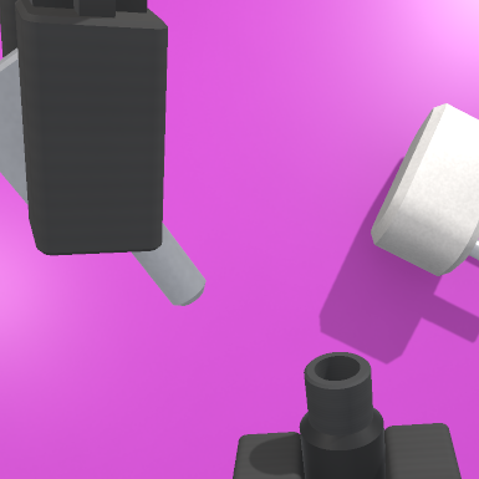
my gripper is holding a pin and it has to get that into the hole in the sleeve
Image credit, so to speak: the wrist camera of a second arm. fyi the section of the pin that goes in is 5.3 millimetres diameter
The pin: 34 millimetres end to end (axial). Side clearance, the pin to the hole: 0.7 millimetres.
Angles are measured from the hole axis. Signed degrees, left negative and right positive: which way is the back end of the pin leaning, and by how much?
-26°
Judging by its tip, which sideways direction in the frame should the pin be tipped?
Left
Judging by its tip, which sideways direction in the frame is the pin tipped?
Right
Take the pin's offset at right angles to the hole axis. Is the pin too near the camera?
Yes
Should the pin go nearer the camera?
No
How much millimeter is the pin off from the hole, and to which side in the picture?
18 mm to the left
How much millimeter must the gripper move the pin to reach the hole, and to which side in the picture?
18 mm to the right
